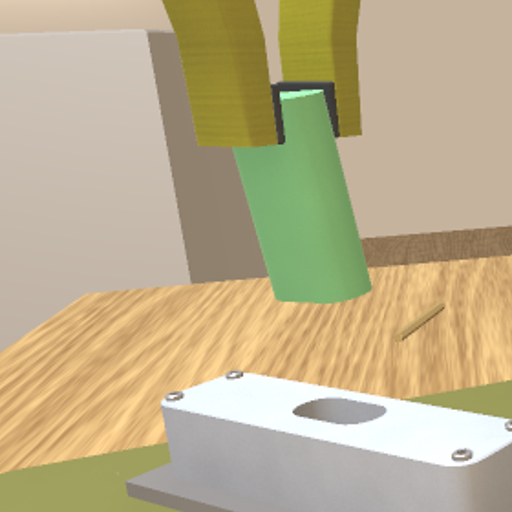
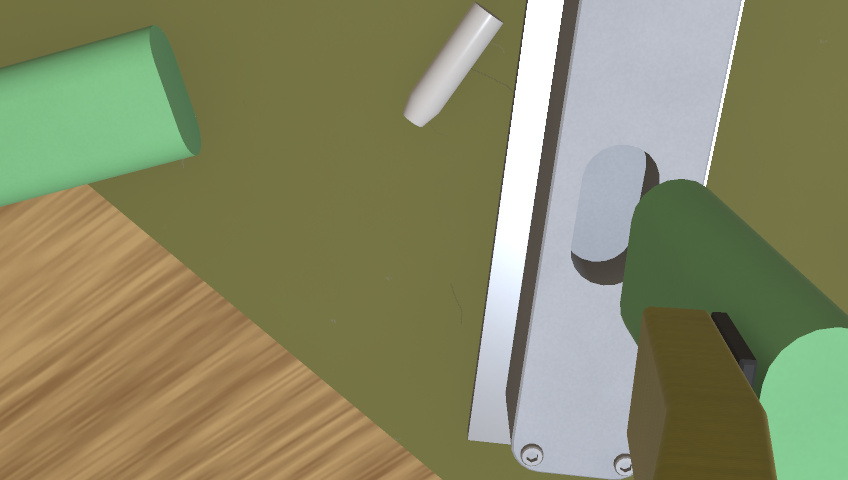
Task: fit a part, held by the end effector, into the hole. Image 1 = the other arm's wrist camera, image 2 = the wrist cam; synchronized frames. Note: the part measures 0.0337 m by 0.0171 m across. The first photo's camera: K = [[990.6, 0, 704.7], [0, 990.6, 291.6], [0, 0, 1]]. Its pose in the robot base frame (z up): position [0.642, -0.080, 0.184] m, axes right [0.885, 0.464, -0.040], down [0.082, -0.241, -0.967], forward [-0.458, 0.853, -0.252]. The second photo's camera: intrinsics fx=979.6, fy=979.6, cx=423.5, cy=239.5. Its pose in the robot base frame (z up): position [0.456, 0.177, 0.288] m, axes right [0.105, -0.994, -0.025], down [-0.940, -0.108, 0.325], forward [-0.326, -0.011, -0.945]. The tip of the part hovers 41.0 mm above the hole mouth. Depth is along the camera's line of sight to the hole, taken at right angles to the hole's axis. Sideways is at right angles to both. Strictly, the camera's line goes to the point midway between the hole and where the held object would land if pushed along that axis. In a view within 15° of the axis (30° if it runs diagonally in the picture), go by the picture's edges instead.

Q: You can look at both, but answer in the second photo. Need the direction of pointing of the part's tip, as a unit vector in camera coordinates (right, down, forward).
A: [-0.08, -0.37, 0.93]
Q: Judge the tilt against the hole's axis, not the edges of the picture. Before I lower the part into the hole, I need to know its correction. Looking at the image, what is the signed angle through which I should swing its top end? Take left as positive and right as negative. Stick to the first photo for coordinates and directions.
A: -6°
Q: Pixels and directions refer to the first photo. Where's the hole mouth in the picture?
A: (339, 410)
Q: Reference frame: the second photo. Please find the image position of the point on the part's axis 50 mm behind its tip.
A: (778, 397)
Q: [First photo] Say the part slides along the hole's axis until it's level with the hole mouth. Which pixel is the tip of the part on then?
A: (341, 415)
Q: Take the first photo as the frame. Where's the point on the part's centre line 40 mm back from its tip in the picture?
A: (290, 167)
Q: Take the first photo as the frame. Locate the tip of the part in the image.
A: (323, 292)
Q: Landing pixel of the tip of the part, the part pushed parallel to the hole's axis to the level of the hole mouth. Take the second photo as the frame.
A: (631, 201)
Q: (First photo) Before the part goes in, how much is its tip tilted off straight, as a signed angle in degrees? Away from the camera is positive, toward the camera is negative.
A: +3°
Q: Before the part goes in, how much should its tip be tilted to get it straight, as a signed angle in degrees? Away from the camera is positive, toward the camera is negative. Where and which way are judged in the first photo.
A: -3°
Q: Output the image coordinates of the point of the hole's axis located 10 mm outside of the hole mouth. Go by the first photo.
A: (335, 381)
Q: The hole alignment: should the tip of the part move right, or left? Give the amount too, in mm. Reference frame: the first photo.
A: Left, 0.2 mm
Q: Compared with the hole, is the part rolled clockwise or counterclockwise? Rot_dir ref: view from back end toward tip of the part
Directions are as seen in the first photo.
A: Counterclockwise
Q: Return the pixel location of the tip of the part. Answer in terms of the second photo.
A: (669, 262)
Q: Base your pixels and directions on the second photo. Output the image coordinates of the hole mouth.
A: (614, 216)
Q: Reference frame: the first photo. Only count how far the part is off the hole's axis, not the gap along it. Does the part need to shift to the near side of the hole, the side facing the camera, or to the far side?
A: far
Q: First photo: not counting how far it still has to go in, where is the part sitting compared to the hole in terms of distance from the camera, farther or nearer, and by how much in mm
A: nearer, 5.3 mm
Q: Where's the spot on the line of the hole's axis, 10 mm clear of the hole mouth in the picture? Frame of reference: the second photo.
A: (621, 230)
